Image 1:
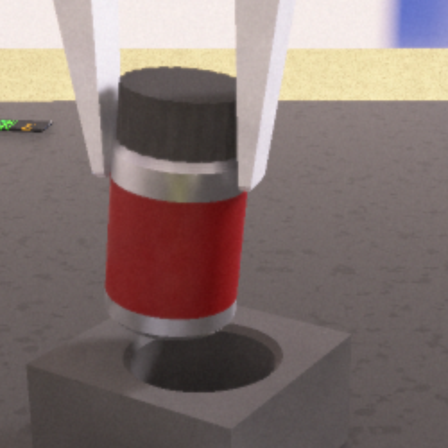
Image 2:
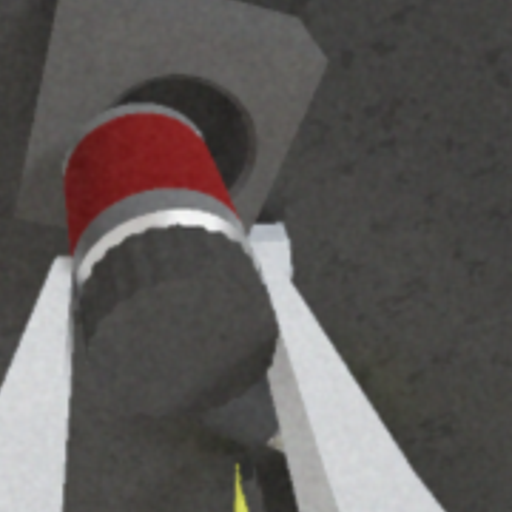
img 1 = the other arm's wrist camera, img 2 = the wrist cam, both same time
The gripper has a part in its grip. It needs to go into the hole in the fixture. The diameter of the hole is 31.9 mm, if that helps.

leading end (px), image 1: [169, 313]
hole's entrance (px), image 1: [203, 354]
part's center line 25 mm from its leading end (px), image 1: [177, 208]
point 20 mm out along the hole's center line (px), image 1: [201, 269]
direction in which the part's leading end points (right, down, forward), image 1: [-0.10, 0.91, 0.40]
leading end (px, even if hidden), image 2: [134, 166]
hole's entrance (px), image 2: [173, 155]
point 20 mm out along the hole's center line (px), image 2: [180, 205]
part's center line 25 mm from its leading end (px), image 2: [154, 239]
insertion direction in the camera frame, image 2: [0.00, -0.59, 0.81]
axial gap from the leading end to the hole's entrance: 8.0 mm
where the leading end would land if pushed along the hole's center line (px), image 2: [133, 147]
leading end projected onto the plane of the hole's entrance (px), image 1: [170, 346]
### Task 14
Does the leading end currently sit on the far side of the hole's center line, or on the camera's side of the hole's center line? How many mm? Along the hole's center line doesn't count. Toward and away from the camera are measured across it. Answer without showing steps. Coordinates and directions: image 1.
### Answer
4.6 mm to the far side
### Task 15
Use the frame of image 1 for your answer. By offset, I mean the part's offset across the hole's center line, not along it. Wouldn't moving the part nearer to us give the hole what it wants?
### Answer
Yes
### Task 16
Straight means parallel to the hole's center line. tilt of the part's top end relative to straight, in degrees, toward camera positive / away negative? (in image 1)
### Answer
+3.1°
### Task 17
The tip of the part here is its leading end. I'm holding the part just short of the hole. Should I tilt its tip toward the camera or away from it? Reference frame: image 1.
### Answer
Toward the camera.
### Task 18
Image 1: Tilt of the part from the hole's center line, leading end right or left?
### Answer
left
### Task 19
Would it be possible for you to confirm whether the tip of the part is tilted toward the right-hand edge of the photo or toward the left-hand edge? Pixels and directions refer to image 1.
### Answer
It is tilted toward the left-hand edge.
